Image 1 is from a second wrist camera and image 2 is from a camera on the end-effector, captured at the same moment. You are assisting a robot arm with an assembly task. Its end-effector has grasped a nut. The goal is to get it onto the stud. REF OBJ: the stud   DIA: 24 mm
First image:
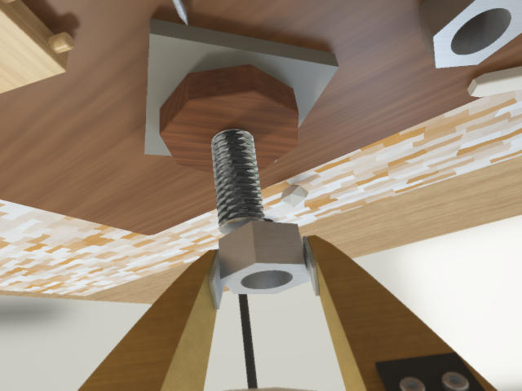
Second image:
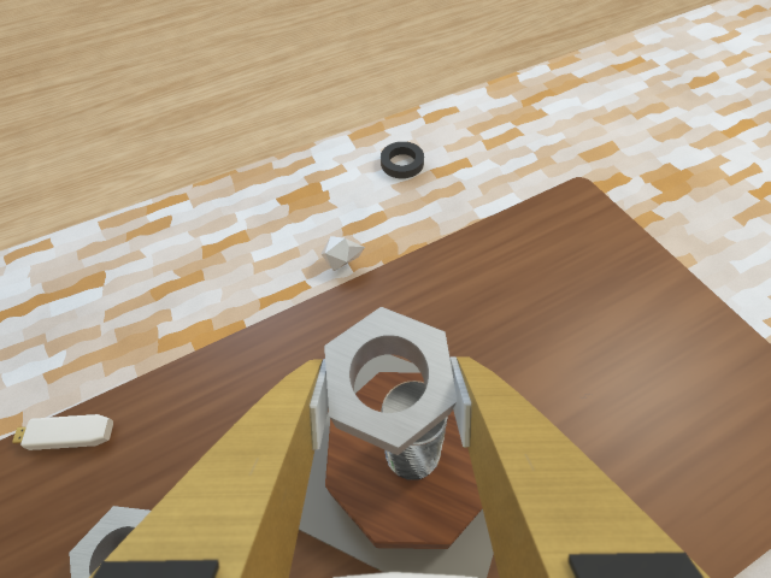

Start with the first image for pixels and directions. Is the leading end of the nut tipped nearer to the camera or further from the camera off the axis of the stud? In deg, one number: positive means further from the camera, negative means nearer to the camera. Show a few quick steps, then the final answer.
If it were straight, the nut would be seen about 72° from end-on
It's seen about 64° from end-on
Its tail end leans 72 - 64 = 8° nearer to the camera, so its leading end points further from the camera
So: 8

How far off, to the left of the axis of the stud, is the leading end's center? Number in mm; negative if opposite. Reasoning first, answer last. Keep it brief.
Leading end at (262, 240), stud at (242, 228)
Gap along the axis ≈ 5.8 mm
Pushed straight on, it lands at (260, 230)
Its miss has a component of 17.8 px to the right
Scale that way ≈ 2.01 px/mm
Offset = 17.8 / 2.01 = 8.9 mm
So: -8.9

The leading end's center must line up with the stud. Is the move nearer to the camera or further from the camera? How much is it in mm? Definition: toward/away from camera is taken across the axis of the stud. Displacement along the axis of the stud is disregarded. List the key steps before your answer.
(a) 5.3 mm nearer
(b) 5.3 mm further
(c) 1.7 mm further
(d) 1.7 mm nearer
The first image: leading end at (262, 240), stud at (242, 228)
The second image: leading end at (389, 388), stud at (414, 411)
Let g be the gap along the axis, d the offset away from the first image's camera, and s the offset to the right in the first image
s ≈ 8.9 mm
In the first image it looks 7.2 mm out along the axis: 0.94 g + 0.34 d - 0.01 s = 7.2
In the second image it looks 6.9 mm out along the axis: 0.34 g + 0.94 d - 0.01 s = 6.9
Solving: g = 5.8 mm, d = 5.3 mm
So: a
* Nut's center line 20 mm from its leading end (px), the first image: (266, 279)
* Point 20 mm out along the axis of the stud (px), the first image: (247, 268)
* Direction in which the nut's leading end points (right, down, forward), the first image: [-0.10, -0.82, 0.56]
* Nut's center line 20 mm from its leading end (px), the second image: (389, 373)
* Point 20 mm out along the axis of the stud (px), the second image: (415, 389)
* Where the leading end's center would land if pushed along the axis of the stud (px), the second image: (389, 394)
